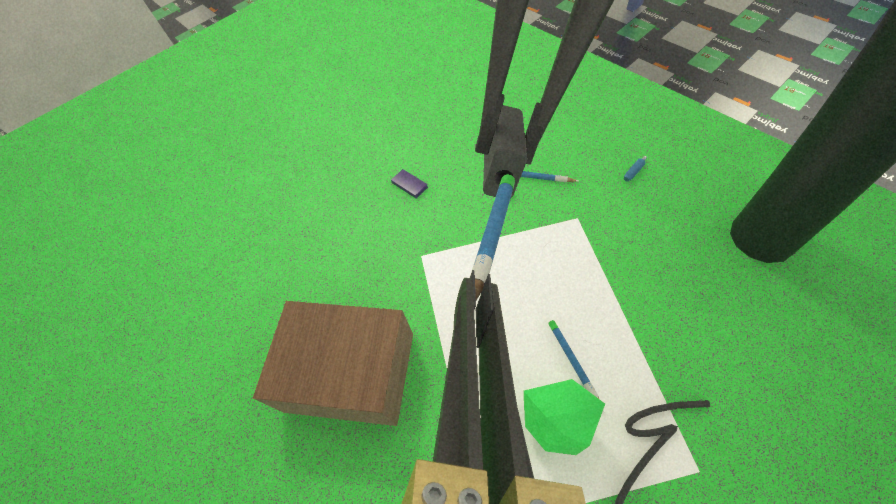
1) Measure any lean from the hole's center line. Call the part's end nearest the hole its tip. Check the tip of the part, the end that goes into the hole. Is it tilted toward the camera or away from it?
Away from it
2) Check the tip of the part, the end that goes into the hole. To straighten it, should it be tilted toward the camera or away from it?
Toward the camera
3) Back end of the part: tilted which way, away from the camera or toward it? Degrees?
Toward the camera, 5°
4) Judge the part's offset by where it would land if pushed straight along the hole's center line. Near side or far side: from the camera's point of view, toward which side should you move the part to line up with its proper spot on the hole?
Far side
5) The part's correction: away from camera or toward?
Away from the camera.
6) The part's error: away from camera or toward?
Toward the camera.
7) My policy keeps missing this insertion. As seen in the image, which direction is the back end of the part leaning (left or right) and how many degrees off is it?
Left, 10 degrees
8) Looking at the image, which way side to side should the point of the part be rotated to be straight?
Left
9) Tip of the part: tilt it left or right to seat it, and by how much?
Left by 10°
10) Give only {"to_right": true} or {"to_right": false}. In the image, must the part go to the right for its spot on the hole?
{"to_right": false}
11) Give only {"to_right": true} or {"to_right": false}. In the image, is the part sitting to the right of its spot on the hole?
{"to_right": true}
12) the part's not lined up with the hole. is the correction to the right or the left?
to the left
